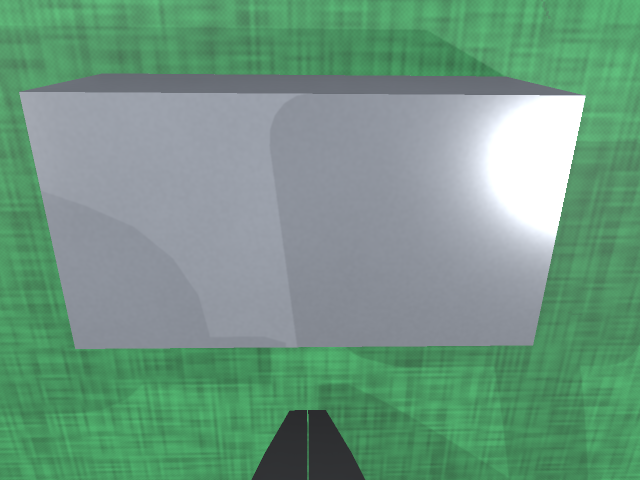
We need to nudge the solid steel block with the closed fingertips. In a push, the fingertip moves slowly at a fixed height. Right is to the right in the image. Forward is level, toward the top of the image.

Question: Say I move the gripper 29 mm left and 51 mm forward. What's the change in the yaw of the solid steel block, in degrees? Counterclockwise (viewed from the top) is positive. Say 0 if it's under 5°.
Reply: -40

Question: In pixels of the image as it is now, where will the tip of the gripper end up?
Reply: (115, 180)

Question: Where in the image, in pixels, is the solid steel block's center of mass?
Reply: (306, 202)

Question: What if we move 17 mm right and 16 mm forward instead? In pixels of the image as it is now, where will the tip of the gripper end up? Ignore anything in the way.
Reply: (400, 364)

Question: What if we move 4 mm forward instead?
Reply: (307, 415)

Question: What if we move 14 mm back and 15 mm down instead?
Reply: (308, 432)

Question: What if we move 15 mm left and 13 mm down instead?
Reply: (239, 387)

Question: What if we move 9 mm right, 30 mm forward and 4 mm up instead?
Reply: (363, 312)
